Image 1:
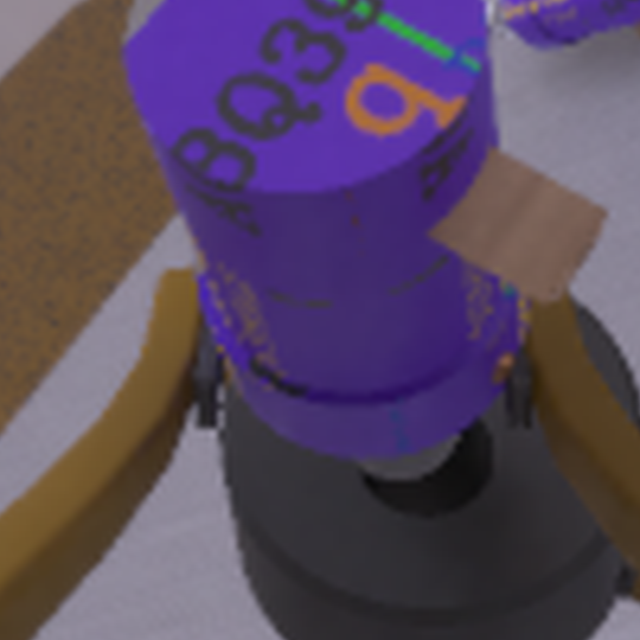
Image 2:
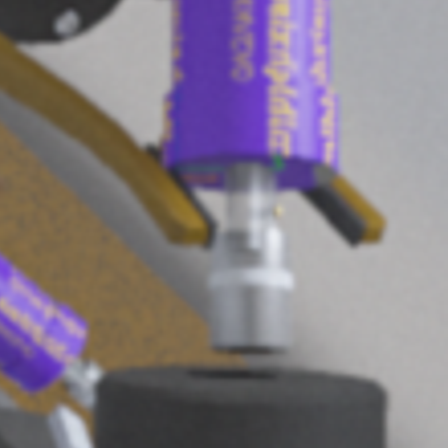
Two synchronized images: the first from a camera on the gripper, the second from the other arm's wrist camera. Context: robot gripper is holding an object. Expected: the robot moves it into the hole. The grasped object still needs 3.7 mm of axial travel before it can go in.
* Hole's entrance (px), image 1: (425, 453)
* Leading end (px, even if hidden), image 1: (399, 422)
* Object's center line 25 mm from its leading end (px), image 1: (373, 315)
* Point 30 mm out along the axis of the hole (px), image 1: (416, 275)
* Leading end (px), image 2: (250, 350)
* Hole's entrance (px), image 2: (230, 374)
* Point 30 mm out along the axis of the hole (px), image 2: (238, 169)
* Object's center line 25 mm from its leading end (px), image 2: (250, 183)
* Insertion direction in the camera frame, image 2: [-0.04, 1.00, 0.02]
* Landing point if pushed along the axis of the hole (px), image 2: (249, 375)
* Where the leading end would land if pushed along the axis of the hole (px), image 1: (401, 442)
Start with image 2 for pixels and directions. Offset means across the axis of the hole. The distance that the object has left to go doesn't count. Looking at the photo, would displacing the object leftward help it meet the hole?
Yes
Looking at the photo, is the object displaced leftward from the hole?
No
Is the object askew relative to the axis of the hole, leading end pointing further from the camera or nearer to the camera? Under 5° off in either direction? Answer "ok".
Nearer
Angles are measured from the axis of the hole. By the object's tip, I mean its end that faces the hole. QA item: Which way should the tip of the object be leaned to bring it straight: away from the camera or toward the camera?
The tip should be leaned 10° away from the camera.
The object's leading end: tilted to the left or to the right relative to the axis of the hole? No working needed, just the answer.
Right
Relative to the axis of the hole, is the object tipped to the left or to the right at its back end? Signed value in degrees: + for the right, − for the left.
-2
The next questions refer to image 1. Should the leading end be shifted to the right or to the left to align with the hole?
Right
